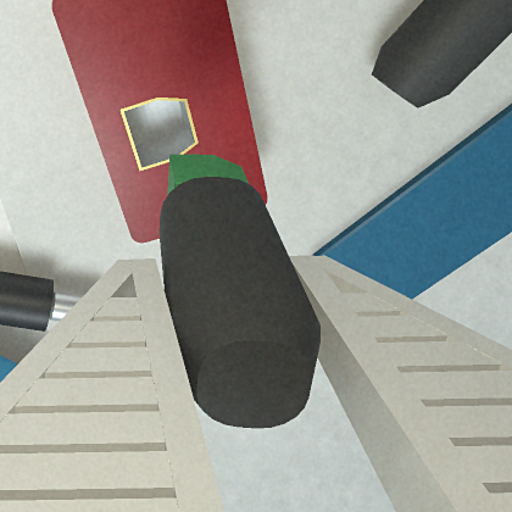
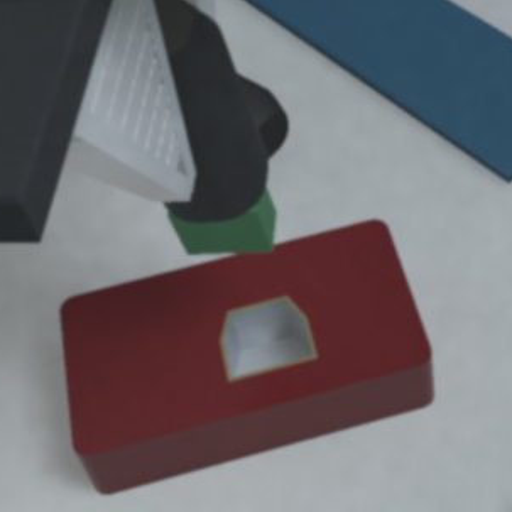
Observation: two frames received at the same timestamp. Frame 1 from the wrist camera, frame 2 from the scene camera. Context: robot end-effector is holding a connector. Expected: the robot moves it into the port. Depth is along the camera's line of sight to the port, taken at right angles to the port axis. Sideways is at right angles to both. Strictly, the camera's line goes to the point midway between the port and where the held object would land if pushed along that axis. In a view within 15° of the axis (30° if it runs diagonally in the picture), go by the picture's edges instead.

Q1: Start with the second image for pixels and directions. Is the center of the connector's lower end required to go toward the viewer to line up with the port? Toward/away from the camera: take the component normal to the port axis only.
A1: Yes
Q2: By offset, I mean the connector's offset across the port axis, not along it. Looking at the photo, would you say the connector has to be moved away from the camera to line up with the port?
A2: No
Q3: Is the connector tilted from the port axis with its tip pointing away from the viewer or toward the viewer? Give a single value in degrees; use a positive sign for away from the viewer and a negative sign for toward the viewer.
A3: +5.0
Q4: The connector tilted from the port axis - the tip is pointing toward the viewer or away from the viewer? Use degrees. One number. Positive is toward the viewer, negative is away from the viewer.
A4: -5.0
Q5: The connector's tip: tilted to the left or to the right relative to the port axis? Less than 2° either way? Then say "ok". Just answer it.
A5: Right
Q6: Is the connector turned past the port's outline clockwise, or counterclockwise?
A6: clockwise
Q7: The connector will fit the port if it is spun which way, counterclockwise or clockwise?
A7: counterclockwise
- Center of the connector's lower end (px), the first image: (202, 190)
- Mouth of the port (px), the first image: (161, 131)
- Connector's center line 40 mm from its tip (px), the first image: (239, 333)
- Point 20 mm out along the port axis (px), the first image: (177, 171)
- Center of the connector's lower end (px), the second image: (234, 221)
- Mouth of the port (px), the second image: (265, 335)
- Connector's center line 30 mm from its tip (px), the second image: (186, 111)
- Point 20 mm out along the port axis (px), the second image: (248, 270)
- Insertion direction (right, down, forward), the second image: [0.08, 0.69, 0.72]
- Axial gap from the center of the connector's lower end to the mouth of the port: 30.1 mm
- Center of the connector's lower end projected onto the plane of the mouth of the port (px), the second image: (260, 323)
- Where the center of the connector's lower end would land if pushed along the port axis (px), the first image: (173, 126)
